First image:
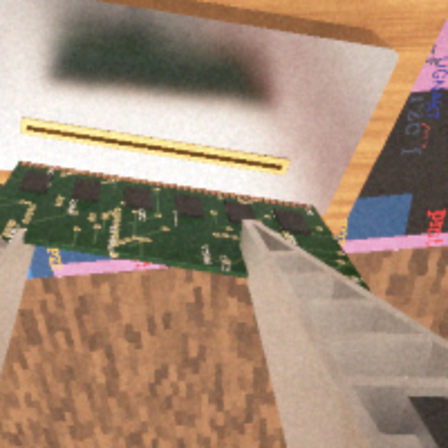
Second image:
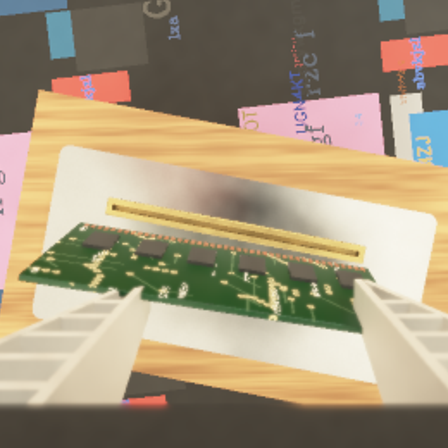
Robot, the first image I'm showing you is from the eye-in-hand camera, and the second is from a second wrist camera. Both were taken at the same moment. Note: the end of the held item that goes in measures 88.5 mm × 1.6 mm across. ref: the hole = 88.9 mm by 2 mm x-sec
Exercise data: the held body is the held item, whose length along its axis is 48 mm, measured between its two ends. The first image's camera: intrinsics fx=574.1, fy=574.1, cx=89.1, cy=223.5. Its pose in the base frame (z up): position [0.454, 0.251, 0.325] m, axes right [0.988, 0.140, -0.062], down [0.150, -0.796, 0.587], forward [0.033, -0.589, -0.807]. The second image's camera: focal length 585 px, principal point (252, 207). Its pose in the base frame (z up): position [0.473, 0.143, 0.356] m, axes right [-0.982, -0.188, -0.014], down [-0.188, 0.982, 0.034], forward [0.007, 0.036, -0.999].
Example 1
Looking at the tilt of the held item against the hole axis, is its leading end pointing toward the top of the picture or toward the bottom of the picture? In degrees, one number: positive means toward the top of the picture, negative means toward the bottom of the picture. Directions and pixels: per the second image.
10.5
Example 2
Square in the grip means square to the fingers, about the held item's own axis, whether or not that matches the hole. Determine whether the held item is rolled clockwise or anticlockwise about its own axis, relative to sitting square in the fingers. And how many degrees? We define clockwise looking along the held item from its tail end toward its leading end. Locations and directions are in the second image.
Clockwise, 9.4 deg
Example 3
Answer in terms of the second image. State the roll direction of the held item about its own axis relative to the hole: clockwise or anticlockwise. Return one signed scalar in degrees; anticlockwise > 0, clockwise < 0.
1.3
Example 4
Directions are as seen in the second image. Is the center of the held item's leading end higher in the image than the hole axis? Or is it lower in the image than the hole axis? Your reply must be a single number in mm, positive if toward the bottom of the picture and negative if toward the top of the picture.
3
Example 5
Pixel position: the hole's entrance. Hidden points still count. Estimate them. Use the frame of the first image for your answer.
(155, 147)
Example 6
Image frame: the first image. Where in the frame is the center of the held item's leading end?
(164, 184)
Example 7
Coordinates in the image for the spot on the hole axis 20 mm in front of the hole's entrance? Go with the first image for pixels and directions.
(157, 178)
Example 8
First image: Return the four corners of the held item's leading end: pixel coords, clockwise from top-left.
(25, 160), (306, 203), (304, 208), (25, 165)
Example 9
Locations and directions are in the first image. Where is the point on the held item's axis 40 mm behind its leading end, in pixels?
(170, 247)
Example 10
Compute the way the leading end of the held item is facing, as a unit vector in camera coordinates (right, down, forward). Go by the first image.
[0.08, -0.43, 0.90]
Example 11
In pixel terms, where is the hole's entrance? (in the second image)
(235, 230)
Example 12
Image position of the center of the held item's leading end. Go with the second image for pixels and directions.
(224, 247)
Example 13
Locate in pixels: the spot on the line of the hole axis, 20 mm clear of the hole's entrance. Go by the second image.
(232, 235)
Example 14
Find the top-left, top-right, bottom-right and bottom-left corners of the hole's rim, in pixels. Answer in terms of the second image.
(117, 205), (354, 250), (353, 256), (116, 210)
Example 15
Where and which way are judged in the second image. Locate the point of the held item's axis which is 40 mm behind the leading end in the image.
(217, 295)
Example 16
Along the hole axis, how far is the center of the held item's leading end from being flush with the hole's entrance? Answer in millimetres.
29 mm
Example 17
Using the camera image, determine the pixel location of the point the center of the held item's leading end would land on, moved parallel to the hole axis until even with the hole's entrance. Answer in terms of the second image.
(229, 239)
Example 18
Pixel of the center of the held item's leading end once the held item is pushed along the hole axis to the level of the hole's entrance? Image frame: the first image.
(161, 139)
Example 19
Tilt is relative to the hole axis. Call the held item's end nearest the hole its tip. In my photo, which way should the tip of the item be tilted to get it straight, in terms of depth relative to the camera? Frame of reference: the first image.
Toward the camera
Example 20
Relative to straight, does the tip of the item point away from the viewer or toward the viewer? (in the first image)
away
